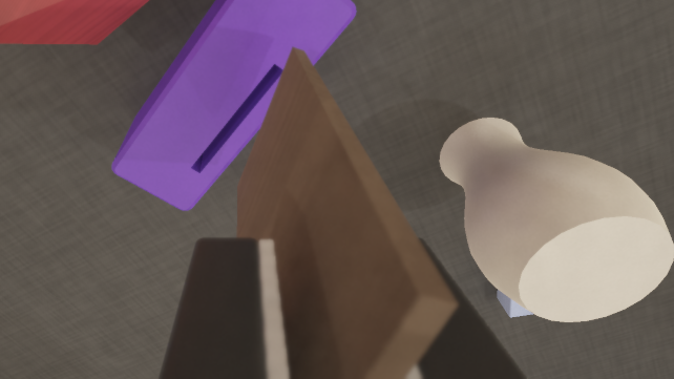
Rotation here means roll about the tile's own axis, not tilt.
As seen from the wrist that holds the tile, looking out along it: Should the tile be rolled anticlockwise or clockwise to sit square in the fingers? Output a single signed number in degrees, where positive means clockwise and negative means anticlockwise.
-19
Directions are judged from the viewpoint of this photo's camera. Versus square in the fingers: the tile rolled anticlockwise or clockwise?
Clockwise
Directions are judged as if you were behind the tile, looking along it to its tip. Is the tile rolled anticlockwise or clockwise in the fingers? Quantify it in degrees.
19° clockwise
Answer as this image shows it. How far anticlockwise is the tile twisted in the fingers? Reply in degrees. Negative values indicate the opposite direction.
-19
